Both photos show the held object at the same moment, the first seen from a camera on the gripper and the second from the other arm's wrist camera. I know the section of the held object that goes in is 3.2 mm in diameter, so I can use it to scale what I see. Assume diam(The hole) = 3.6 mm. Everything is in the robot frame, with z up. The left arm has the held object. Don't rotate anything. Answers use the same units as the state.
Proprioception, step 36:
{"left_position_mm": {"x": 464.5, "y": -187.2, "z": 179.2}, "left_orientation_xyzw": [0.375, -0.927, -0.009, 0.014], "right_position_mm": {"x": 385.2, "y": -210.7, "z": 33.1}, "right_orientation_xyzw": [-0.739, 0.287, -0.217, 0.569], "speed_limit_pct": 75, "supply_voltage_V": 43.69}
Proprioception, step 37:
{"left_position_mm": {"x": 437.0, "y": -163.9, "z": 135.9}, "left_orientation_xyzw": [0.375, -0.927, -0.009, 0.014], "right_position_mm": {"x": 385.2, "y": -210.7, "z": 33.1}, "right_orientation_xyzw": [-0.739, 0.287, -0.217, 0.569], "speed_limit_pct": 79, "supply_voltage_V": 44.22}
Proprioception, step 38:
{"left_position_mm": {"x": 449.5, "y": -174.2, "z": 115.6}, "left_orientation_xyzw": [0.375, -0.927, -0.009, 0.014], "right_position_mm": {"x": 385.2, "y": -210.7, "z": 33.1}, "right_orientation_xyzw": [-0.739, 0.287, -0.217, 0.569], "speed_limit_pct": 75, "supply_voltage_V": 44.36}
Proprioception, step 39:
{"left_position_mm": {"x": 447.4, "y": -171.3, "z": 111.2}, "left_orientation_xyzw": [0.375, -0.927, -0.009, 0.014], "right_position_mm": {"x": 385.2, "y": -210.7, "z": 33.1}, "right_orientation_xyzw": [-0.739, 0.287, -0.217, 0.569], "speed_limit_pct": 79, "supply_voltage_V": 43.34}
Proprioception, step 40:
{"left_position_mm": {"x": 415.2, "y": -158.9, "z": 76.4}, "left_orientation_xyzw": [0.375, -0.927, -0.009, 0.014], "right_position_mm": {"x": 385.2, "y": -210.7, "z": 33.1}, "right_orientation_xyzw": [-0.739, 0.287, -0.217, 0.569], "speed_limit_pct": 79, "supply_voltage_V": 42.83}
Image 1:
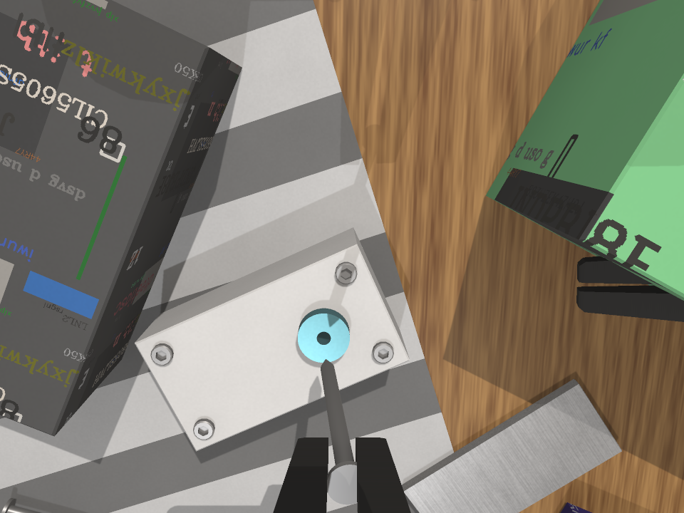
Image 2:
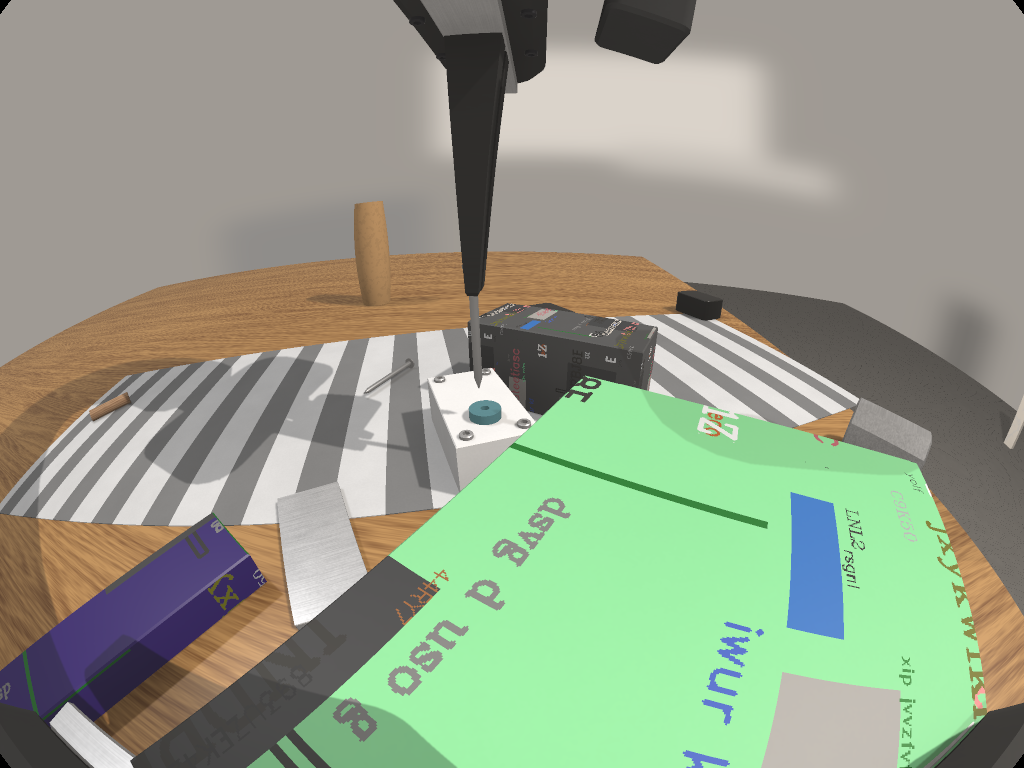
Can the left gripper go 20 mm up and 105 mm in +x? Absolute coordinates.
{"x": 520.2, "y": -158.9, "z": 96.4}
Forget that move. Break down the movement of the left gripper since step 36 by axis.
{"x": -49.3, "y": 28.3, "z": -102.8}
